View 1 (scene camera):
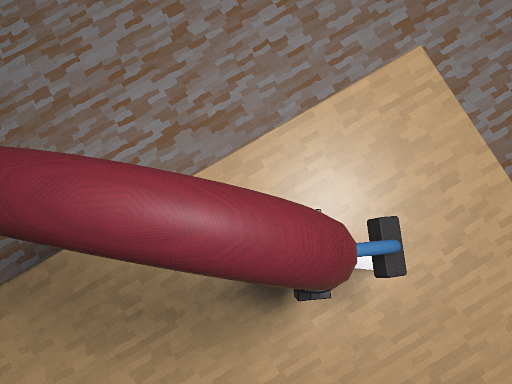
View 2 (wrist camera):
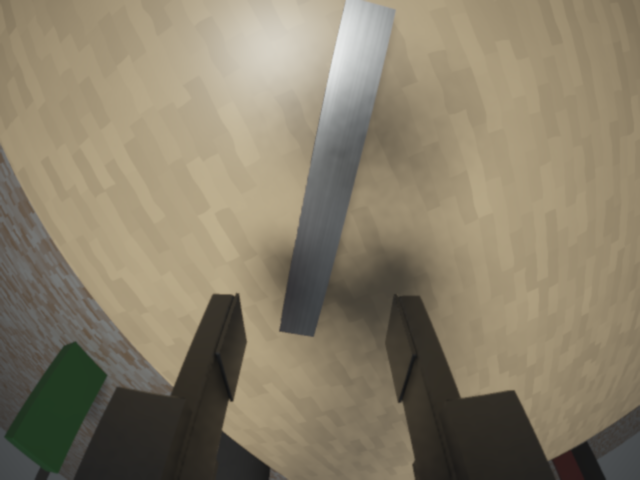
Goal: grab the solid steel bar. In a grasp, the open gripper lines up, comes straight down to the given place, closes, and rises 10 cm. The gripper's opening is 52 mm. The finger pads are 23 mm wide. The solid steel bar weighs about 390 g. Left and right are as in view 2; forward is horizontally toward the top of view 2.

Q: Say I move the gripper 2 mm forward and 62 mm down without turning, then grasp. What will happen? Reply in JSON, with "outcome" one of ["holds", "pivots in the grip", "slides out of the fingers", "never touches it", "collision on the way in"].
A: {"outcome": "holds"}

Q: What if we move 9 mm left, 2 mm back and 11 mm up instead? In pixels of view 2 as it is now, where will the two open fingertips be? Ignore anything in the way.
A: (214, 344) and (367, 347)

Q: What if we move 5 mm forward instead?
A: (241, 307) and (390, 308)

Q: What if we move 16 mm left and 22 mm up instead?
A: (182, 358) and (347, 366)
